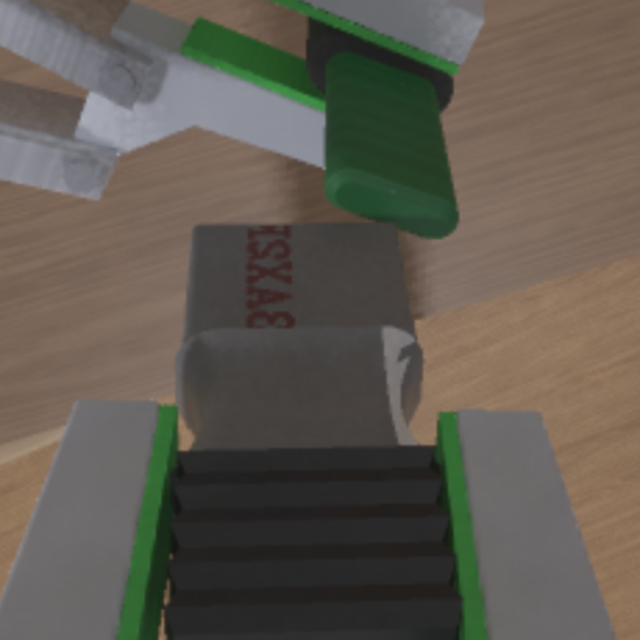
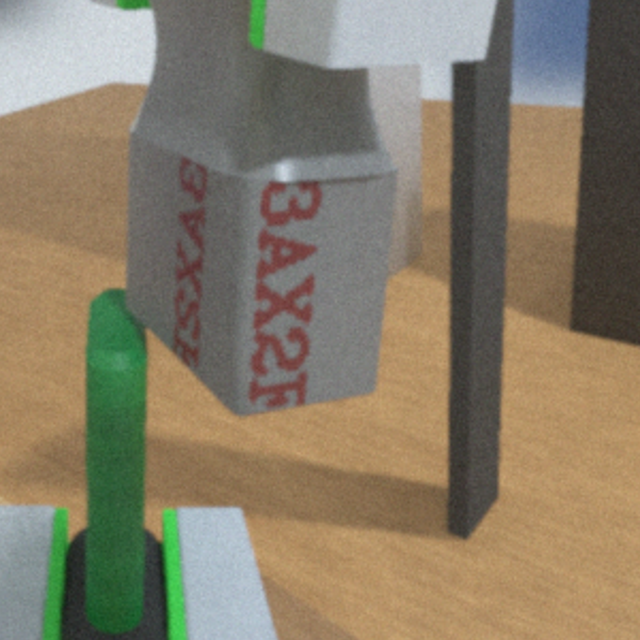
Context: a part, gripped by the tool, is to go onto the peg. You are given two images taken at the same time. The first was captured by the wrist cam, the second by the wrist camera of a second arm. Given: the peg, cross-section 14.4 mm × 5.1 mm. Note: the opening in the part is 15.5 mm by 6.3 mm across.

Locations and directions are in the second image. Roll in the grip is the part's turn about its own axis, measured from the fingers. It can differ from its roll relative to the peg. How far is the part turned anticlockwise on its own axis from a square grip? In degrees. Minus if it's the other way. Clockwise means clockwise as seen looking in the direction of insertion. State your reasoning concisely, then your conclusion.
Across its leading end, its midline runs from (170, 355) to (299, 336)
Square in the fingers, that would run from (170, 355) to (299, 336)
So it's rolled about 0°
Final answer: 0
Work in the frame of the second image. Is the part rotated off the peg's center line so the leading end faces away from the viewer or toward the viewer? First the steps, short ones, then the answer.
Leading end at (236, 345)
20 mm back along its center line: (251, 87)
If it were straight, that would be at (251, 90)
The difference has a component of 3.9 px away from the viewer
At about 2.88 px/mm, that's 3.9 / 2.88 = 1.4 mm
Its rear end leans asin(1.4 / 20) = 4° that way, so its leading end points toward the viewer
Final answer: toward
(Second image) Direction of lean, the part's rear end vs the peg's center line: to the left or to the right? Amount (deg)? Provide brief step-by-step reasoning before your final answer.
Leading end at (236, 345)
20 mm back along its center line: (251, 87)
If it were straight, that would be at (251, 90)
The difference has a component of 1.4 px to the right
At about 14.3 px/mm, that's 1.4 / 14.3 = 0.1 mm
Its rear end leans asin(0.1 / 20) = 0° that way
Final answer: 0°
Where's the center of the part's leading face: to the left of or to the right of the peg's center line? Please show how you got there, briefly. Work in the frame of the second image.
Leading end at (236, 345), peg at (116, 317)
Gap along the axis ≈ 1.2 mm
Pushed straight on, it lands at (236, 359)
Its miss has a component of 120.2 px to the right
Scale that way ≈ 12.25 px/mm
Offset = 120.2 / 12.25 = 9.8 mm
Final answer: right
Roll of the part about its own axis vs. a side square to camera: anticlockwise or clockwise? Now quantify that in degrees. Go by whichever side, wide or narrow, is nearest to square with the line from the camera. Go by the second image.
anticlockwise, 29°
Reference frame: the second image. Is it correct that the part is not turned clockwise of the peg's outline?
Yes
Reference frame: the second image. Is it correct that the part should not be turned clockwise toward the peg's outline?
No
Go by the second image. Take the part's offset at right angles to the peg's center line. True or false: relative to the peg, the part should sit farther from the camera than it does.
True
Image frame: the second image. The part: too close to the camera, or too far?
Too close
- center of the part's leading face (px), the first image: (293, 266)
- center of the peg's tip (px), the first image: (392, 210)
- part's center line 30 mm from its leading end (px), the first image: (306, 520)
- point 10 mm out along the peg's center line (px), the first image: (398, 273)
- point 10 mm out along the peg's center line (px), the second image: (117, 207)
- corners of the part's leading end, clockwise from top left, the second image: (122, 306), (238, 292), (380, 395), (235, 420)
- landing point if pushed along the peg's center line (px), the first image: (294, 259)
